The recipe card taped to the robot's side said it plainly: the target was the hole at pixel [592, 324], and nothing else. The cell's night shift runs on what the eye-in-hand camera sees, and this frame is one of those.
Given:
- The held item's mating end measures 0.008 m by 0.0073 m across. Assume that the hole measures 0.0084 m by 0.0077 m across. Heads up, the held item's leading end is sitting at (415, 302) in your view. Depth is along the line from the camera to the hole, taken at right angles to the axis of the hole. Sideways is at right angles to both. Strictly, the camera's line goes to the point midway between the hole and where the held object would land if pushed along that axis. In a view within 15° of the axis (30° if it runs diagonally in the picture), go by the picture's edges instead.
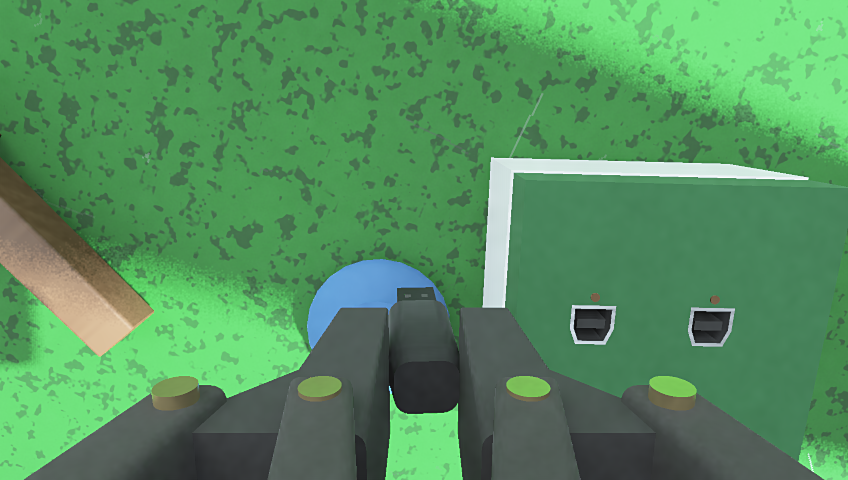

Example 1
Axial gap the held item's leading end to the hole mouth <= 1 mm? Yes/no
yes
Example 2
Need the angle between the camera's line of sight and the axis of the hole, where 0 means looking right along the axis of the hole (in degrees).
28
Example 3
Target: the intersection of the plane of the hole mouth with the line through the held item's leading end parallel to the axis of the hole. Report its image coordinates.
(415, 302)
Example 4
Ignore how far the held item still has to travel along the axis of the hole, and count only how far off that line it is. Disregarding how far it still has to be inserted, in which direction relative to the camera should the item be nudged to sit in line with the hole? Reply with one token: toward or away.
away
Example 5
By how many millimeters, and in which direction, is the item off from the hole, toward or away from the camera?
21.7 mm toward the camera
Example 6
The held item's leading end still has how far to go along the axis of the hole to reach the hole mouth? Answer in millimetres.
0.3 mm
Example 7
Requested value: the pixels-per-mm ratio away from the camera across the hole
4.1
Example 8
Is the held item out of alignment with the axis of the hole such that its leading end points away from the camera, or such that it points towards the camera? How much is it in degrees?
1 degree towards
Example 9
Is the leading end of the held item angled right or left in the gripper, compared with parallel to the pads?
left
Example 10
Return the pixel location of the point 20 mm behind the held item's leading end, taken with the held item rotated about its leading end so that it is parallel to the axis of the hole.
(415, 339)
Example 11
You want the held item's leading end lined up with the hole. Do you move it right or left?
right
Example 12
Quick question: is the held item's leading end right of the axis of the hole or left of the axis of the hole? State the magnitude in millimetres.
34.1 mm left
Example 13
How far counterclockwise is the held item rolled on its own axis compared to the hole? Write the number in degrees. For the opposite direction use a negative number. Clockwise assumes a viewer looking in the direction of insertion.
+2
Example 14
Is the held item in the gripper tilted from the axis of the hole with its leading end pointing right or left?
left
